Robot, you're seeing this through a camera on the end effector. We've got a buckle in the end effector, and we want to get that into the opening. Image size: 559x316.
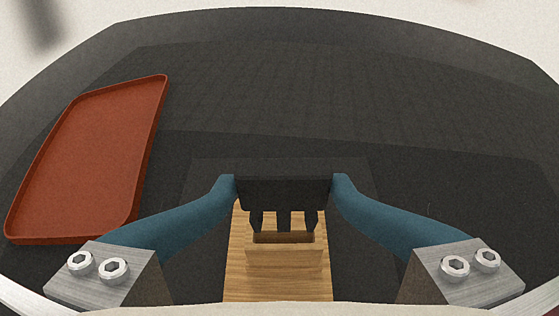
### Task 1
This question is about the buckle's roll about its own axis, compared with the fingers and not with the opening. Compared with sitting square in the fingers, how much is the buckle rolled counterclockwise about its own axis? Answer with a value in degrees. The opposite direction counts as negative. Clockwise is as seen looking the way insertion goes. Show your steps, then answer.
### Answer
Across its bottom, its midline runs from (254, 226) to (312, 226)
Square in the fingers, that would run from (254, 226) to (312, 226)
So it's rolled about 0°
Answer: 0

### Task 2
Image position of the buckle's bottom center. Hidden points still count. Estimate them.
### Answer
(283, 226)

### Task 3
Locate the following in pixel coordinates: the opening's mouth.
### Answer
(283, 236)

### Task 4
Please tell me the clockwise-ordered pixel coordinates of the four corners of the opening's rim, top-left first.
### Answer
(253, 230), (314, 229), (315, 242), (252, 243)

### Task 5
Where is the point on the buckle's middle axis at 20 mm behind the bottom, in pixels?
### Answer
(283, 201)

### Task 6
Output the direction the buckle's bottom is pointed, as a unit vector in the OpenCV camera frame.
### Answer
[0.01, 0.70, 0.71]

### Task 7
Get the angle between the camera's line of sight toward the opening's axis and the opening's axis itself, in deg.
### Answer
28

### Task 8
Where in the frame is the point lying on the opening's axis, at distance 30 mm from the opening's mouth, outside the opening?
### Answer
(283, 202)

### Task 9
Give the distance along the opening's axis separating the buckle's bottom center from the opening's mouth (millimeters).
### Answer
10.2

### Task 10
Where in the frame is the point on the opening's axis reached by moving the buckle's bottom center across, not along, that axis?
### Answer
(283, 226)

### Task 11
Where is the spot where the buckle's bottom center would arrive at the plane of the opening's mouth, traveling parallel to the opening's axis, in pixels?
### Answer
(283, 236)
